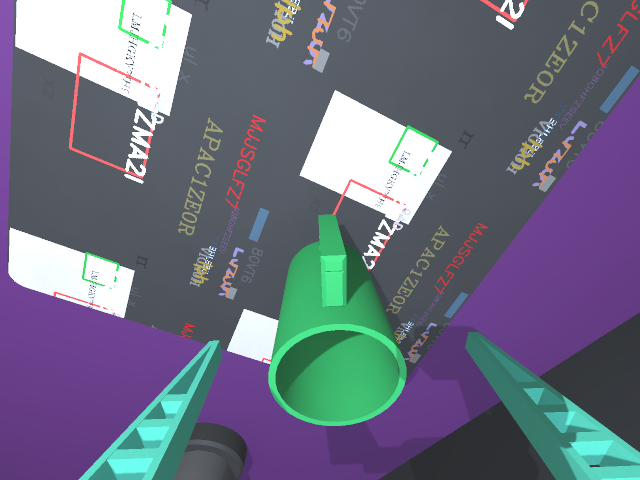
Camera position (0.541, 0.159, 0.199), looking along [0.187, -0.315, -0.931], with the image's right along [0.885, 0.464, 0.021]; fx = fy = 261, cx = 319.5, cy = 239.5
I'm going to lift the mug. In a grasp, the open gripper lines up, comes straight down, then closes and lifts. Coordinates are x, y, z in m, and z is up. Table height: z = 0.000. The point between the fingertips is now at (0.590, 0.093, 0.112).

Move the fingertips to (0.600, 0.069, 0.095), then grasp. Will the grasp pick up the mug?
Yes.

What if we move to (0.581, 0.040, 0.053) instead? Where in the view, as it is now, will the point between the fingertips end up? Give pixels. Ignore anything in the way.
(286, 330)

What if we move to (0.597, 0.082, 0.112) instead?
(346, 367)

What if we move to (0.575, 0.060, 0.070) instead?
(289, 322)

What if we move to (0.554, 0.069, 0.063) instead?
(263, 290)
